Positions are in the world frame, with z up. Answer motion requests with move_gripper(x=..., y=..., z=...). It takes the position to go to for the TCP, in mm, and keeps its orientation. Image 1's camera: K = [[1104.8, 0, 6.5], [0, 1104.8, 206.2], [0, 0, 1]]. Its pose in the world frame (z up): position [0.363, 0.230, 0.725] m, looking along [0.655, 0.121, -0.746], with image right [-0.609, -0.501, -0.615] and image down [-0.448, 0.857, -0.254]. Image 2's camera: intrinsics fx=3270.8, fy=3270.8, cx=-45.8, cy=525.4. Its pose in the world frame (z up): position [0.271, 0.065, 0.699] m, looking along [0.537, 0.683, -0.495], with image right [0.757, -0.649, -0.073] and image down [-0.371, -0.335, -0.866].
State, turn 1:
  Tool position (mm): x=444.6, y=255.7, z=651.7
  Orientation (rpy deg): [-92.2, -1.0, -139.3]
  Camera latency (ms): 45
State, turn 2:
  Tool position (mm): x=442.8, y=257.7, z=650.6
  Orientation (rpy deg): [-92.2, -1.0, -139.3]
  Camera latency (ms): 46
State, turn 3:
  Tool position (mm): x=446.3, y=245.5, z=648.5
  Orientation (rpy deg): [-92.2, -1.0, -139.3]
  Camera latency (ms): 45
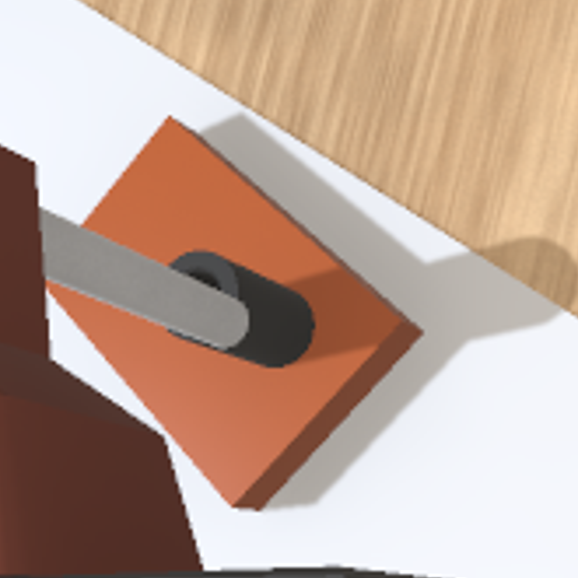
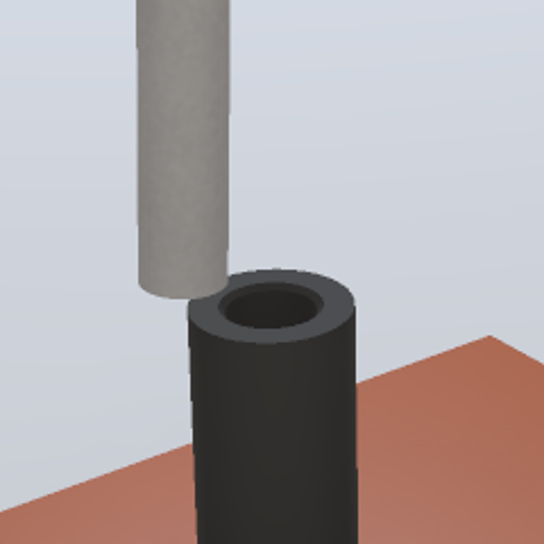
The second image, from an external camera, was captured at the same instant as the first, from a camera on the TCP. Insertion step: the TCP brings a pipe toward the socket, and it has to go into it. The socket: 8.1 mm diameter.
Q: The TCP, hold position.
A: move_gripper(x=446.3, y=245.5, z=648.5)

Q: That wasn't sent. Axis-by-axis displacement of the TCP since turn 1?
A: x=1.7, y=-10.2, z=-3.2
